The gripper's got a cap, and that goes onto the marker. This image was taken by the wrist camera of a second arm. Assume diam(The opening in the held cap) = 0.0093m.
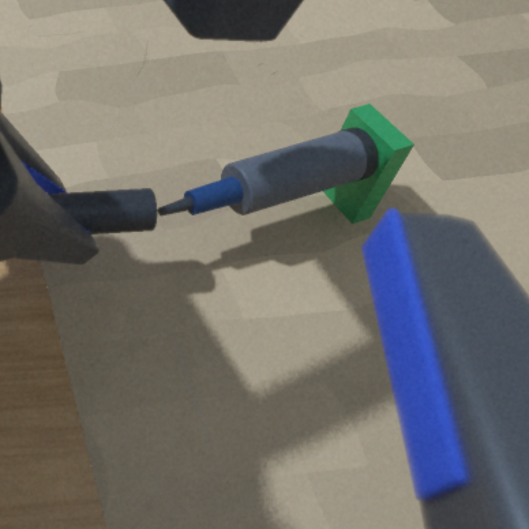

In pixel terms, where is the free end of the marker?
(159, 212)
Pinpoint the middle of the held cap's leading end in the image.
(151, 209)
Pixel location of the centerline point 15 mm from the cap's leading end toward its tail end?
(98, 212)
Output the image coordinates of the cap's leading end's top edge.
(150, 188)
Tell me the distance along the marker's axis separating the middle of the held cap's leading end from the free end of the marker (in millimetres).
3
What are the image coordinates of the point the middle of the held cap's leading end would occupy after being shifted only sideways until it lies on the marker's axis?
(149, 215)
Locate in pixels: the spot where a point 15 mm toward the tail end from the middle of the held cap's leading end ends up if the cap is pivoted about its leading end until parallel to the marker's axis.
(102, 224)
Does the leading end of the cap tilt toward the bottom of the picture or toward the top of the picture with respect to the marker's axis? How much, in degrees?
13° down
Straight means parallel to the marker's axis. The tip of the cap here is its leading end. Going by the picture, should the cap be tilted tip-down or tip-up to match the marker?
tip-up
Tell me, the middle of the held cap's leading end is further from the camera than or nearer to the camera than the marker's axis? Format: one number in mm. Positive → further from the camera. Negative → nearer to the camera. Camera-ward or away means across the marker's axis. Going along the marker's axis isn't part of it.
-3
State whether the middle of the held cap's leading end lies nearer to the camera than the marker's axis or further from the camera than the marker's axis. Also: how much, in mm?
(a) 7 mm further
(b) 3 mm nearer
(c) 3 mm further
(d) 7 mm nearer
b
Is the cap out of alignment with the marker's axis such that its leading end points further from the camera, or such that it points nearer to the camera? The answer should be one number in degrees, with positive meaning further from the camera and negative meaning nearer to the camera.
-9
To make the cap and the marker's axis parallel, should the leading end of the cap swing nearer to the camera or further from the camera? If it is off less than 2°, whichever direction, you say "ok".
further
